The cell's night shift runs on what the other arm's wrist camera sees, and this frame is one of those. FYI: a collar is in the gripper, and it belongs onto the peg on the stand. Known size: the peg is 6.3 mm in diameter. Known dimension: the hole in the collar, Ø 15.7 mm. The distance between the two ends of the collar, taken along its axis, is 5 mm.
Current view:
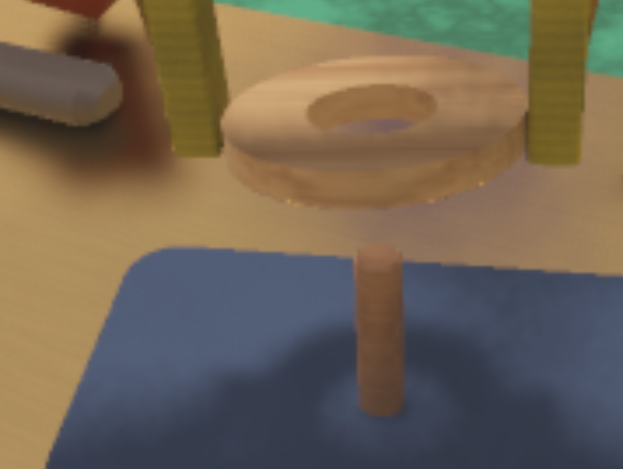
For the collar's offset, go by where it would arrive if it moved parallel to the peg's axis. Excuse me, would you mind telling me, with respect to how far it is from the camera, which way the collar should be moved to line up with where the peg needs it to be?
Farther from the camera
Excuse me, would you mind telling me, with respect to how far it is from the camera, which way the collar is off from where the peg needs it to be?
Too near the camera
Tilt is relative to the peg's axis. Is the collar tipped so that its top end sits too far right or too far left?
left
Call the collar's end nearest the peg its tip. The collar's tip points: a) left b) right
b
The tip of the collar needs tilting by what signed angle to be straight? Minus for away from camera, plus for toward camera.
-9°
